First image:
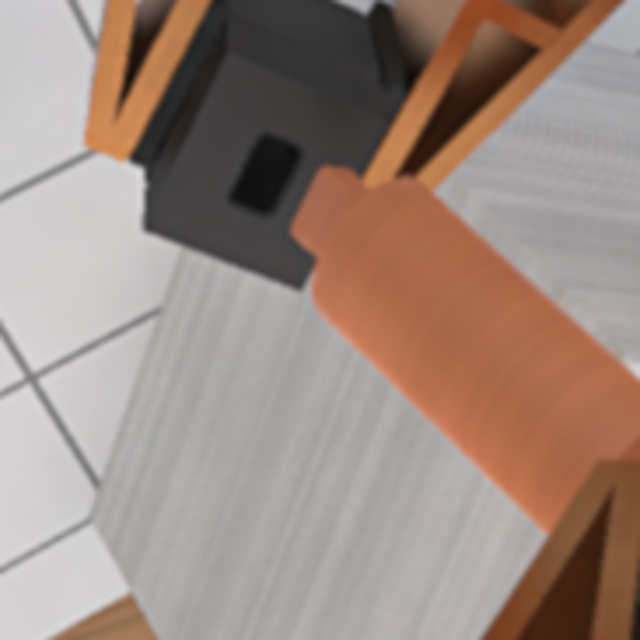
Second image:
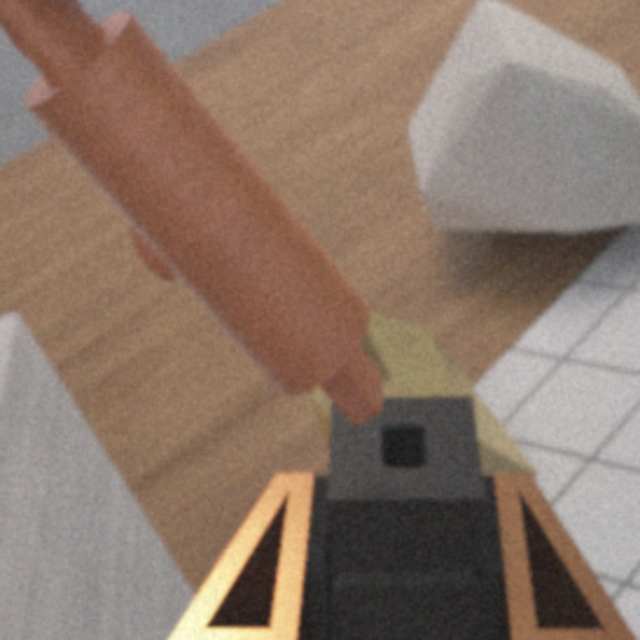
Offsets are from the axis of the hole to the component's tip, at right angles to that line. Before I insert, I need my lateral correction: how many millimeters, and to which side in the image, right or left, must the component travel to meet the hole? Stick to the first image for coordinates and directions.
3 mm, left
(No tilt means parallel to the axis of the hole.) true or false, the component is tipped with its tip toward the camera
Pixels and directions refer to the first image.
true
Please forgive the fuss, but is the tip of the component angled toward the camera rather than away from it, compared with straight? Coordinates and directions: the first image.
Yes
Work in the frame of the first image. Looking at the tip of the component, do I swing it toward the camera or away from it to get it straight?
Away
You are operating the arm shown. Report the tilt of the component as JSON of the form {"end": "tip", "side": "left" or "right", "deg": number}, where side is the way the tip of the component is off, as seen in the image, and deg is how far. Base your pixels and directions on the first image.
{"end": "tip", "side": "left", "deg": 30}
